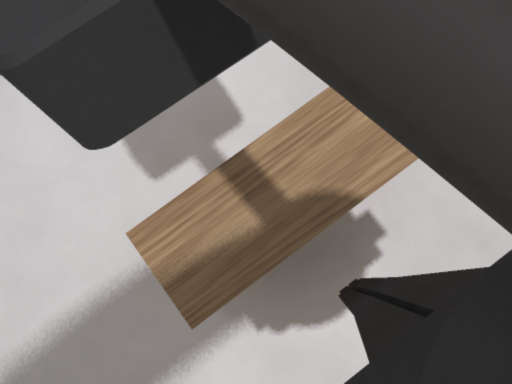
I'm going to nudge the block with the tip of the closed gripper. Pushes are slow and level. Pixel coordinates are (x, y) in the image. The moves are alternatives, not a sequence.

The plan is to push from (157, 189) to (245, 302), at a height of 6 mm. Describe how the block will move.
It slides, and turns counterclockwise by about 45° (seen from above).

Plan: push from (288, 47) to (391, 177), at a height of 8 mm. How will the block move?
It slides, and turns clockwise by about 40° (seen from above).

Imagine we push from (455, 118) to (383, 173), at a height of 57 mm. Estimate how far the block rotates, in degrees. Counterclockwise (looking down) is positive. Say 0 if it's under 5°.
-7

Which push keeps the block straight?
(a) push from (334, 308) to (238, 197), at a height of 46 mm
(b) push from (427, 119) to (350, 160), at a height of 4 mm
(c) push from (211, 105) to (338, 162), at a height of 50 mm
(b)

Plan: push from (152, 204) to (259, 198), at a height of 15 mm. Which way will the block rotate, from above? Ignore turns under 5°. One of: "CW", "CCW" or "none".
CCW

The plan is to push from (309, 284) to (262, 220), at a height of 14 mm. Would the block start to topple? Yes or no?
No

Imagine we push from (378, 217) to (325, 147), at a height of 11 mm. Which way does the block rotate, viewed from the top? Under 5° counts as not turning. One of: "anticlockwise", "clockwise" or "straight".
anticlockwise

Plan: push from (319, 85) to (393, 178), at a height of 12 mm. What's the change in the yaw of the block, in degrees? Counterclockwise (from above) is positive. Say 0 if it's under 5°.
-40
